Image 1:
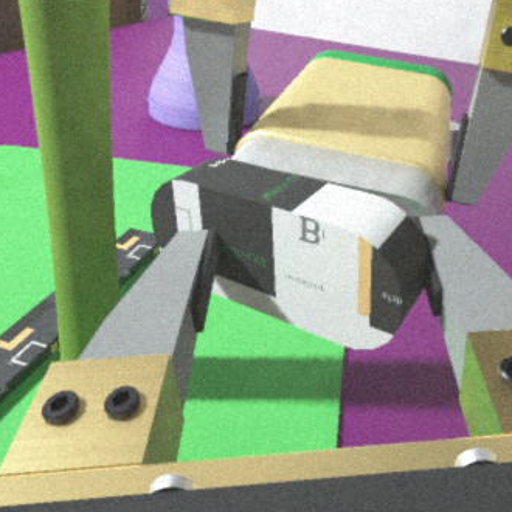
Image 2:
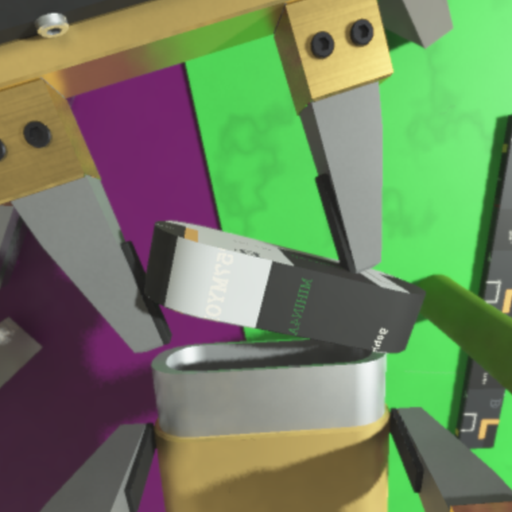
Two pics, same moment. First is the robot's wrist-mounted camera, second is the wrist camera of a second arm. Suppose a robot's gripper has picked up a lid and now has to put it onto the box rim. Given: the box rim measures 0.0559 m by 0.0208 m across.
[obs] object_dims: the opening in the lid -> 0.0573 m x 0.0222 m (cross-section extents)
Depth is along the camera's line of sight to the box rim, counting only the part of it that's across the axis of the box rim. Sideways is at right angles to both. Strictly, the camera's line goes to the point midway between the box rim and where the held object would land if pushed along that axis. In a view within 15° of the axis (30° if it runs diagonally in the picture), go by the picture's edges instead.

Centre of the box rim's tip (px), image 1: x=320, y=216
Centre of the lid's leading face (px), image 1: x=298, y=228
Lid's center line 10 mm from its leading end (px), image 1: x=272, y=250
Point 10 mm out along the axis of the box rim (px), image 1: x=310, y=241
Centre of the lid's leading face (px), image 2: x=281, y=316
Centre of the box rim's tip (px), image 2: x=270, y=353
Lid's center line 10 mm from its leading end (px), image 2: x=292, y=275
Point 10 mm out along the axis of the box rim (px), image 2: x=268, y=313
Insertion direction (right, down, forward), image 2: [0.03, 0.95, 0.30]
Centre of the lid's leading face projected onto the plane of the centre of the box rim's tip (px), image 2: x=283, y=356
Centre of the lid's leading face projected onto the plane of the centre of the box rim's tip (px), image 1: x=309, y=205

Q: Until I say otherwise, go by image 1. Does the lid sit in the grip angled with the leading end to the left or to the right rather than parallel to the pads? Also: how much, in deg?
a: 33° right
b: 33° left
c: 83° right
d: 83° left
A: a

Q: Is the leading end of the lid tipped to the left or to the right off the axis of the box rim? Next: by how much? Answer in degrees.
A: 17° right

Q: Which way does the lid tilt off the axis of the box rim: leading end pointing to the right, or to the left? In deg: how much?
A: 17° right

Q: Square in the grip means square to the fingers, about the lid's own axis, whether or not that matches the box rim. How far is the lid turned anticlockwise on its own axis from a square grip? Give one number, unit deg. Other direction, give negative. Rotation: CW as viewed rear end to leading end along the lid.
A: -2

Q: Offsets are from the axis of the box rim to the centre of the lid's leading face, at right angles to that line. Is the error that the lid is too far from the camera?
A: No

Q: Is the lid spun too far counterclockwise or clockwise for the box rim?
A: Counterclockwise

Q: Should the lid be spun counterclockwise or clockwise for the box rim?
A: Clockwise
